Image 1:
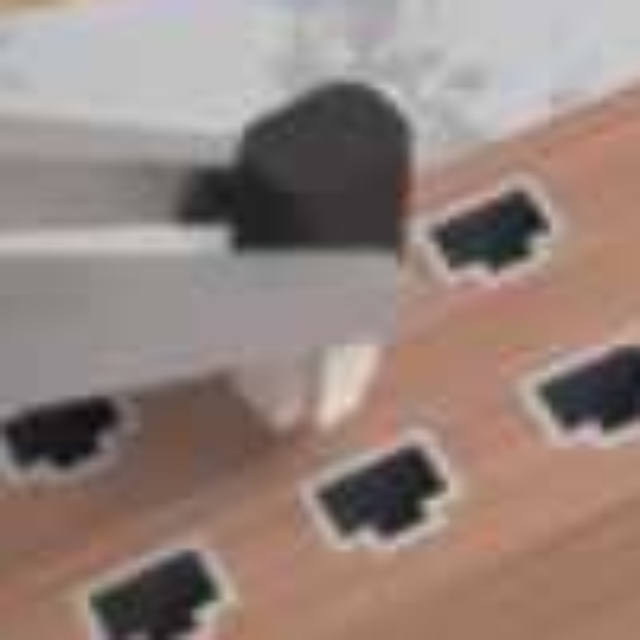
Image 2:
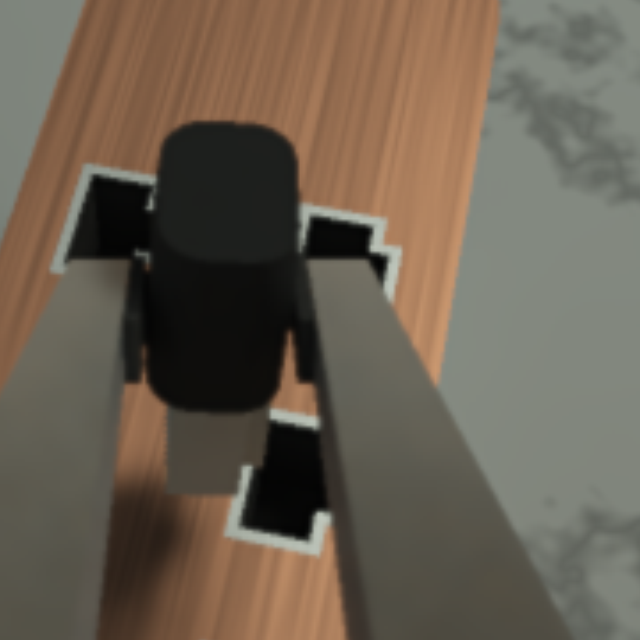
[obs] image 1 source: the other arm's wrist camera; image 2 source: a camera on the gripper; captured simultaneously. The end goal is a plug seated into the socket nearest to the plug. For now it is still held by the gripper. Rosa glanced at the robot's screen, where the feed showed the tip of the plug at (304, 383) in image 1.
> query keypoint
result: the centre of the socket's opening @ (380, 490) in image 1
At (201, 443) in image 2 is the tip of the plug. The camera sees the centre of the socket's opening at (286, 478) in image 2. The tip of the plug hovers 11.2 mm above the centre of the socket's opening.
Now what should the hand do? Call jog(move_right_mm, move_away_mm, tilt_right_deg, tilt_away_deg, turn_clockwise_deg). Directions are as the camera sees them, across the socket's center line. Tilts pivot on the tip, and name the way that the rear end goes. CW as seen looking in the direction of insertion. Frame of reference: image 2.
jog(8.2, 1.9, -3, -10, 13)

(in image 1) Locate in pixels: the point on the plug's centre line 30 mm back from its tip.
(323, 168)

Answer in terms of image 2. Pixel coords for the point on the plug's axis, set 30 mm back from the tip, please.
(225, 223)

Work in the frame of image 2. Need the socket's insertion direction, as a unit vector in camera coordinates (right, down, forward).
[0.00, 0.55, 0.84]

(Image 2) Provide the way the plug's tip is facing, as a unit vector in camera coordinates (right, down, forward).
[-0.07, 0.68, 0.73]

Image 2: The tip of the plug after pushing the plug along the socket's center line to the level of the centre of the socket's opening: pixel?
(202, 493)

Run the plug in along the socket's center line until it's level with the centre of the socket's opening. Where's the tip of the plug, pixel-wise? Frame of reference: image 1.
(317, 450)

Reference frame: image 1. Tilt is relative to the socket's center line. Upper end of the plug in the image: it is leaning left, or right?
right

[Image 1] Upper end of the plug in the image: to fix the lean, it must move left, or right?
left
